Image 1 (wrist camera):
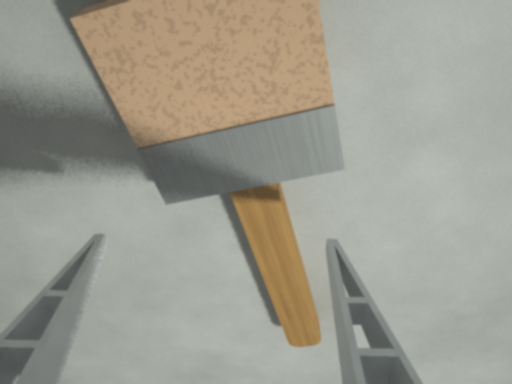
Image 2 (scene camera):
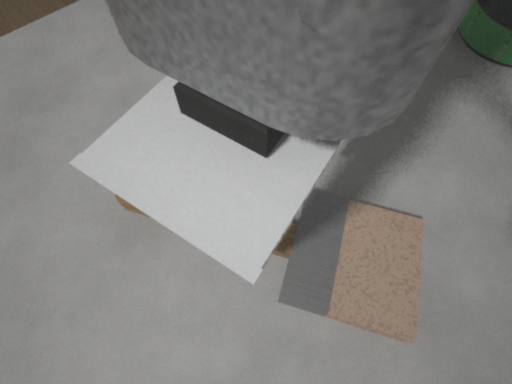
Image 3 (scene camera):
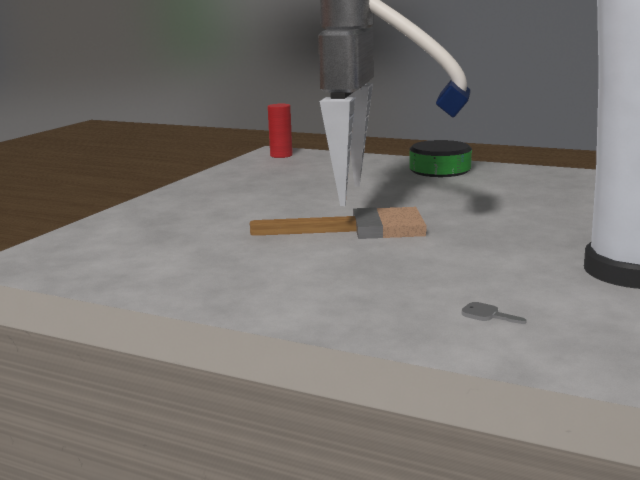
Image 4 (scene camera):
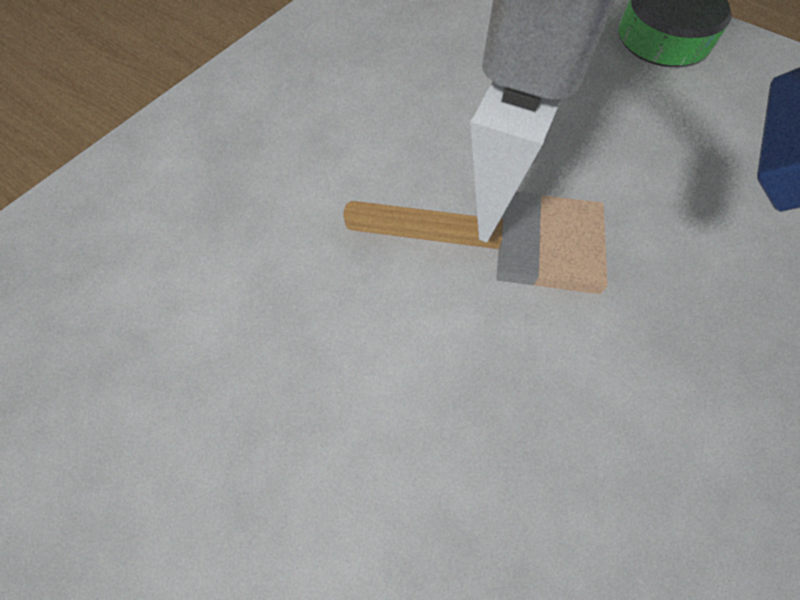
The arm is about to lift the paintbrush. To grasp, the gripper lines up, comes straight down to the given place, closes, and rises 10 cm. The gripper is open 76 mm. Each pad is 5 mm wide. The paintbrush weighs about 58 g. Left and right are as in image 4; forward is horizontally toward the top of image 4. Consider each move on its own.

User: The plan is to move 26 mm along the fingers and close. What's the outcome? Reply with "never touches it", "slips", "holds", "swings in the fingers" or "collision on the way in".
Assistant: holds

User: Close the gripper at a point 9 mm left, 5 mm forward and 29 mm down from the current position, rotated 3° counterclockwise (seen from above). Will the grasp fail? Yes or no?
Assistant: No

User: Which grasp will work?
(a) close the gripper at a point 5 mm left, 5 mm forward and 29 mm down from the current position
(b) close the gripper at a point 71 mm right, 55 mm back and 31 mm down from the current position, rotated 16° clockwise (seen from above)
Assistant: (a)
